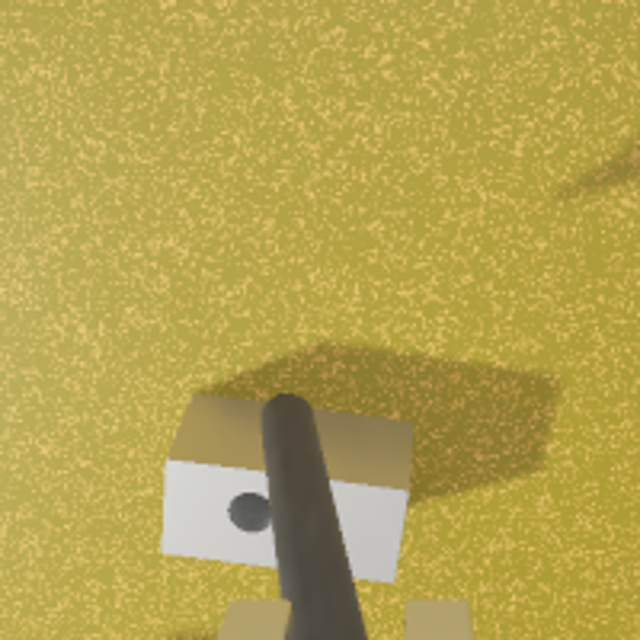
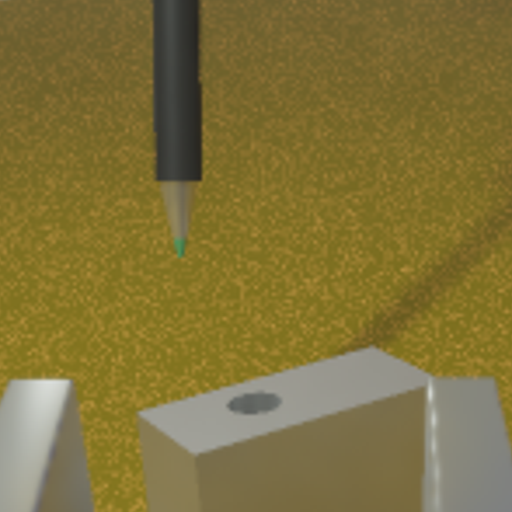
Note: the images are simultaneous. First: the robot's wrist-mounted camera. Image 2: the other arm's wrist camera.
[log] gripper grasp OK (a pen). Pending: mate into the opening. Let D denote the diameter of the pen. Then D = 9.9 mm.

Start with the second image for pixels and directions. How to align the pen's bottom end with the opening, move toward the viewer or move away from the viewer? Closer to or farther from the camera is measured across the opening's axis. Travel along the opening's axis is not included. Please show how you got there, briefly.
The second image: leading end at [180, 257], opening at [254, 403]
The first image: leading end at [282, 394], opening at [251, 512]
Let g be the gap along the axis, d the offset away from the second image's camera, and s the offset to the right in the second image
s ≈ -12.0 mm
In the second image it looks 31.5 mm out along the axis: 0.92 g + 0.38 d + 0.01 s = 31.5
In the first image it looks -23.9 mm out along the axis: 0.52 g - 0.81 d + 0.26 s = -23.9
Solving: g = 18.8 mm, d = 37.7 mm
=> toward
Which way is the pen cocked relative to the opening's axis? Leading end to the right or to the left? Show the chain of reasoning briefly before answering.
Leading end at [180, 257]
30 mm back along its center line: [177, 113]
If it were straight, that would be at [168, 116]
The difference has a component of 9.0 px to the right
At about 4.88 px/mm, that's 9.0 / 4.88 = 1.8 mm
Its tail end leans asin(1.8 / 30) = 3° that way, so its leading end points to the left
=> left
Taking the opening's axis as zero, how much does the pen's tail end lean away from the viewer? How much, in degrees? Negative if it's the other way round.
+13
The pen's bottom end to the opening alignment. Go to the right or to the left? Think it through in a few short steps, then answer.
Leading end at [180, 257], opening at [254, 403]
Gap along the axis ≈ 18.7 mm
Pushed straight in, it lands at [188, 341]
Its miss has a component of 59.9 px to the left
Scale that way ≈ 4.97 px/mm
Offset = 59.9 / 4.97 = 12.1 mm
=> right
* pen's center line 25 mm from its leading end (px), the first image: [289, 434]
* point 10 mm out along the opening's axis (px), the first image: [245, 536]
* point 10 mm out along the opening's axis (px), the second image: [250, 353]
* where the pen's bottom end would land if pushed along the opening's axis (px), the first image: [293, 355]
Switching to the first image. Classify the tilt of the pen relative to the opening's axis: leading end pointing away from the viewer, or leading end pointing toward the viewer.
away
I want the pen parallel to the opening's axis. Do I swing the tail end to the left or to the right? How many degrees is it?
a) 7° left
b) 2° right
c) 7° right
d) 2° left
a
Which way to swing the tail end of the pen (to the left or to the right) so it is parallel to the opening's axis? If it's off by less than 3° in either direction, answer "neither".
left
